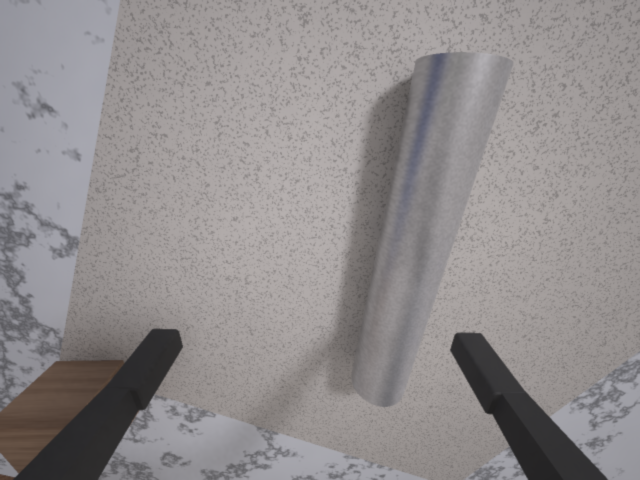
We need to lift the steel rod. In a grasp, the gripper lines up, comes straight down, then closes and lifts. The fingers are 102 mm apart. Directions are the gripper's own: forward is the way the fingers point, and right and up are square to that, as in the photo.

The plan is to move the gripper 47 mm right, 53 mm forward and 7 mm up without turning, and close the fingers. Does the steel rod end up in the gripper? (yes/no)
yes
